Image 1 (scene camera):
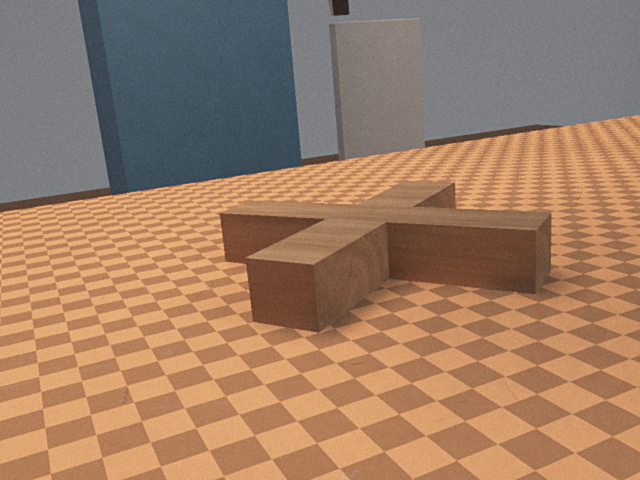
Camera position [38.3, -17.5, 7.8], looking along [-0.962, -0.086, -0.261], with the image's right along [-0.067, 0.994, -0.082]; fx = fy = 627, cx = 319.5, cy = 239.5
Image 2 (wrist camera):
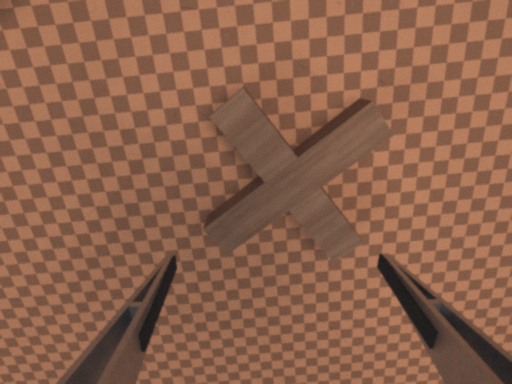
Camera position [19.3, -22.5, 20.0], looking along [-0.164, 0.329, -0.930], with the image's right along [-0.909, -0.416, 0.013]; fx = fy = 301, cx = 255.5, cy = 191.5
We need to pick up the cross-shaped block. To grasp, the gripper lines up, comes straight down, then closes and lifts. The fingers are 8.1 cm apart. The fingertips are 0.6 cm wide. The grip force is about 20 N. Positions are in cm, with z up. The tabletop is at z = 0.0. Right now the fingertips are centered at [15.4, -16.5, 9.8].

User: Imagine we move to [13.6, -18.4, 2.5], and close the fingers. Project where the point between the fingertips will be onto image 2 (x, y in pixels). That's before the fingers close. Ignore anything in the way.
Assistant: [307, 178]

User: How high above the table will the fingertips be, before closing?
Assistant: 2.5 cm

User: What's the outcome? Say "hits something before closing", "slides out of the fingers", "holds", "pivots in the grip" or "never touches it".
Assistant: never touches it
